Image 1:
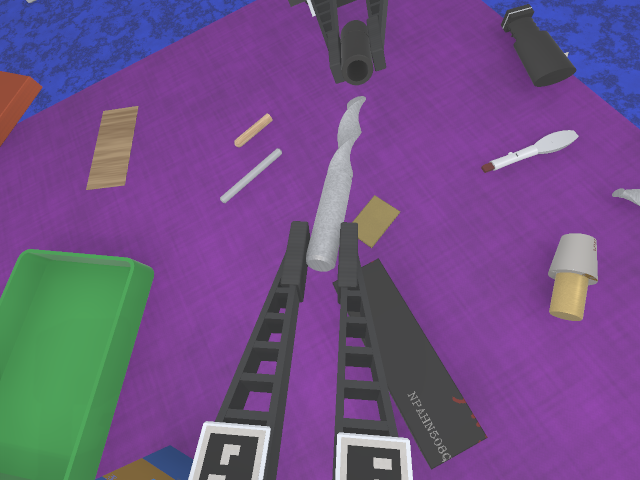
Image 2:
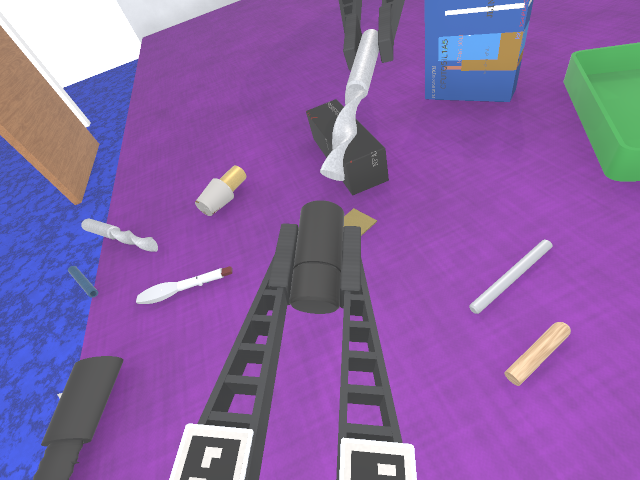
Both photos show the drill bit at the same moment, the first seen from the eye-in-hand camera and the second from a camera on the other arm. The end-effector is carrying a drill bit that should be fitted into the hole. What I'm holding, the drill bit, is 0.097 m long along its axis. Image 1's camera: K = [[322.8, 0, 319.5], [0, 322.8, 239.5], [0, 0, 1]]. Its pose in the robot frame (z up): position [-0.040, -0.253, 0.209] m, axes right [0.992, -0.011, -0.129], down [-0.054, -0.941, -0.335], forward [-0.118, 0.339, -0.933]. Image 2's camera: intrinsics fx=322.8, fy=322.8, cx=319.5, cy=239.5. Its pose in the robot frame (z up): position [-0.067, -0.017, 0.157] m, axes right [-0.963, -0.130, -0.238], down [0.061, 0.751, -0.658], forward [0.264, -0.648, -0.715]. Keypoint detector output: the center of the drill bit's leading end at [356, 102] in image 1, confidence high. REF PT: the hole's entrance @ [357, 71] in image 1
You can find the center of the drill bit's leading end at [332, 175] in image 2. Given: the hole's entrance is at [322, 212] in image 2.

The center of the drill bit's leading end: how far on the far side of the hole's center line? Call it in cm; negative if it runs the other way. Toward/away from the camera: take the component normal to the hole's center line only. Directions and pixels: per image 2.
0.31
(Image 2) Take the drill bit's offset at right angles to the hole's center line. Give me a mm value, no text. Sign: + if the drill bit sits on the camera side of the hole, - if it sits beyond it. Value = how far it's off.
-3.1
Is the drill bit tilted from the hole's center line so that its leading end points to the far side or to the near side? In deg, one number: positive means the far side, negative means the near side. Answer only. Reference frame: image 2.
4
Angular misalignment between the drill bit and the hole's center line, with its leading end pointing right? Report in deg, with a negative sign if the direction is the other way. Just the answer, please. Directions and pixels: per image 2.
-10
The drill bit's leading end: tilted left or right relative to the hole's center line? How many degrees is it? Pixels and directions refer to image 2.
Left, 10°
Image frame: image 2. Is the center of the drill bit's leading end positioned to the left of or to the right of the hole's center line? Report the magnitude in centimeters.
Right, 0.27 cm
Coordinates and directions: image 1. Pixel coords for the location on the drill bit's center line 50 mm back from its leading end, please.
[340, 172]
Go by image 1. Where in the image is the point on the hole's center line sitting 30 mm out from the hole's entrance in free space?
[360, 105]
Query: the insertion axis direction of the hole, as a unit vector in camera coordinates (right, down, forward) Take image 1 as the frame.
[0.02, -0.85, 0.53]
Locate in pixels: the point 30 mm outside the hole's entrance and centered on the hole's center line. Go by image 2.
[327, 155]
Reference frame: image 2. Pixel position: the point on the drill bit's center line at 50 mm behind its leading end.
[355, 96]
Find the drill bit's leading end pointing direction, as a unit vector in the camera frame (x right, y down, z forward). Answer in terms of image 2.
[-0.24, 0.88, -0.41]
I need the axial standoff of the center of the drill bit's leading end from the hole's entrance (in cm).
2.17 cm
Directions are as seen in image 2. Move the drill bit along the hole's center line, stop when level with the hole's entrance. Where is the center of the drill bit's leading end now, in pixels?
[329, 217]
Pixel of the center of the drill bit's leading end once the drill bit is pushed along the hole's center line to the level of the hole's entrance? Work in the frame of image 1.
[354, 77]
